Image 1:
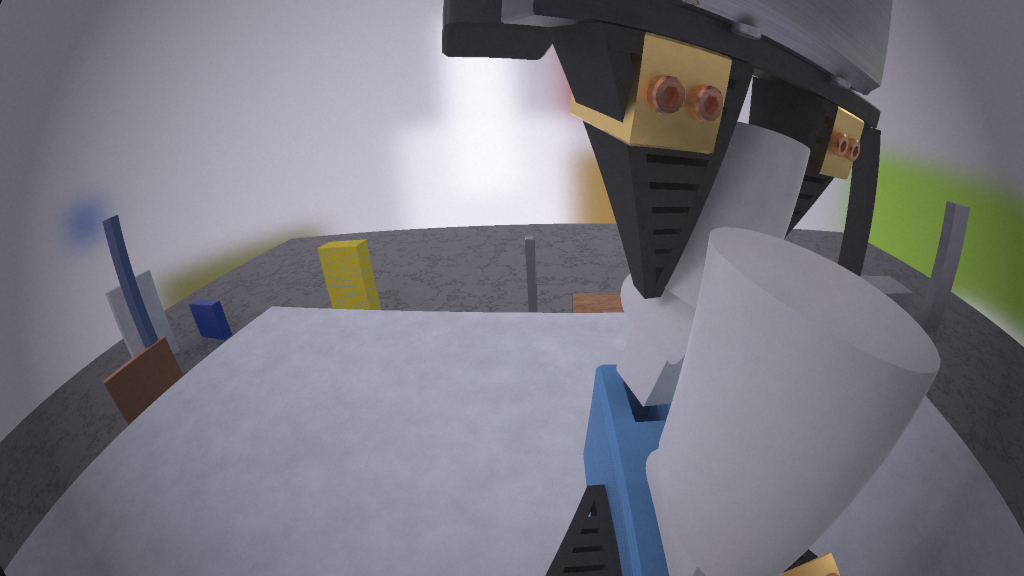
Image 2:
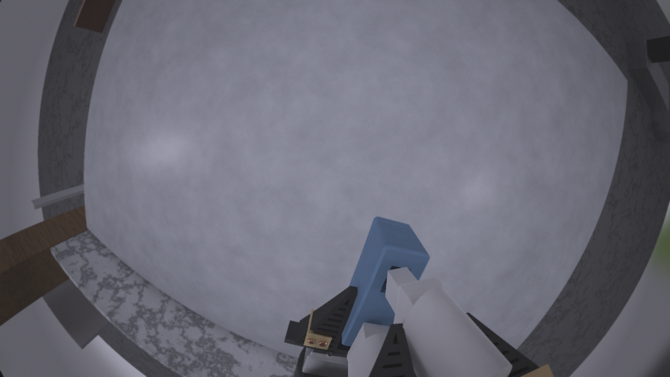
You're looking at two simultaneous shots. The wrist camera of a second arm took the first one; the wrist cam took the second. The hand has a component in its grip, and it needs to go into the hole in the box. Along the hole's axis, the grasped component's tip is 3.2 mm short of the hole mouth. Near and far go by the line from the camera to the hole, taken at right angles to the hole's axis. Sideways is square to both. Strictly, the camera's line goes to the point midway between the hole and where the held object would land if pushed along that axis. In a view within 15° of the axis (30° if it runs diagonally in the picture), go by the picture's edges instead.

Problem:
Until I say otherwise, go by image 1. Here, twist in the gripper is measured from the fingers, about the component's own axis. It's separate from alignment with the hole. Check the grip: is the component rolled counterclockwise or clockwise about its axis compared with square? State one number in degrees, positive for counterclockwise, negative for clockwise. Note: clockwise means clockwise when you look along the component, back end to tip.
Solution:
0

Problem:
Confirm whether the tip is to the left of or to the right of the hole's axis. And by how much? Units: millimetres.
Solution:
left, 2 mm

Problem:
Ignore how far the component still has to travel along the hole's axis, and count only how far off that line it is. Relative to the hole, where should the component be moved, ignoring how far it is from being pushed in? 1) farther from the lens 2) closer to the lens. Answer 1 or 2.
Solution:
2

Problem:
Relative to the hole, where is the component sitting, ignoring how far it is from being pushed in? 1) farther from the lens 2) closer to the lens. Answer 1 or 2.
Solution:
1

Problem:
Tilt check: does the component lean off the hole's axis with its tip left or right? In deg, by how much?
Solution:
left, 12 degrees

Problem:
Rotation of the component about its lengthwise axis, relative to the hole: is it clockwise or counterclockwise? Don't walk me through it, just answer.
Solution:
counterclockwise

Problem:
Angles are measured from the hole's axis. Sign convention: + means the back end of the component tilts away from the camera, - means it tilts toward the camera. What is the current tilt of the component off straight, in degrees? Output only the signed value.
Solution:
+6

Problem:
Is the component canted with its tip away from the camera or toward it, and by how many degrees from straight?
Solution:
Tip toward the camera, 6°

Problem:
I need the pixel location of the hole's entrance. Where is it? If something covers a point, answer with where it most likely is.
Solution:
[646, 399]

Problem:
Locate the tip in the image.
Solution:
[642, 386]

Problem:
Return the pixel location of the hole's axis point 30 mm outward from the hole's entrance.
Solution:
[666, 308]

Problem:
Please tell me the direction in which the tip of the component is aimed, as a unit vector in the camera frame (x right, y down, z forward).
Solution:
[-0.22, 0.90, 0.38]

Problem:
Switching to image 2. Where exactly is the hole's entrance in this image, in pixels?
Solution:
[395, 281]

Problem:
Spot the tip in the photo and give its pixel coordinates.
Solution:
[395, 281]

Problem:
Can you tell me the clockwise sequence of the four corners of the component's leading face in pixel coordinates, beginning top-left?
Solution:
[387, 270], [405, 266], [402, 291], [385, 294]

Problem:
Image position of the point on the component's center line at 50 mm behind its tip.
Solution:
[444, 354]

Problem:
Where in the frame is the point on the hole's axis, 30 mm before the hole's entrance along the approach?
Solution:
[407, 320]

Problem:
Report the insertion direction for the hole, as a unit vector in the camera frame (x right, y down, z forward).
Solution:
[0.03, -0.23, 0.97]

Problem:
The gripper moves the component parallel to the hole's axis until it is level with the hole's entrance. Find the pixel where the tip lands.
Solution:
[394, 277]

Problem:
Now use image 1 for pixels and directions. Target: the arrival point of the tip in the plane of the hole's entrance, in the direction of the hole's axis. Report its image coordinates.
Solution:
[640, 395]

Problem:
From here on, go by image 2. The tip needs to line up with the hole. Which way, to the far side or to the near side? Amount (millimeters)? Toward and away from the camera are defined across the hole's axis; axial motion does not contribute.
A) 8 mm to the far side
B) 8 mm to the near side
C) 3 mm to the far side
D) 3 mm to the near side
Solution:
C

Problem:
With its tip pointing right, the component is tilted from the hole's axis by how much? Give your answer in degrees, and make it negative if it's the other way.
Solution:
-11

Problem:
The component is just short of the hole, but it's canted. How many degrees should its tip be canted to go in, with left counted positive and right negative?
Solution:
-11°
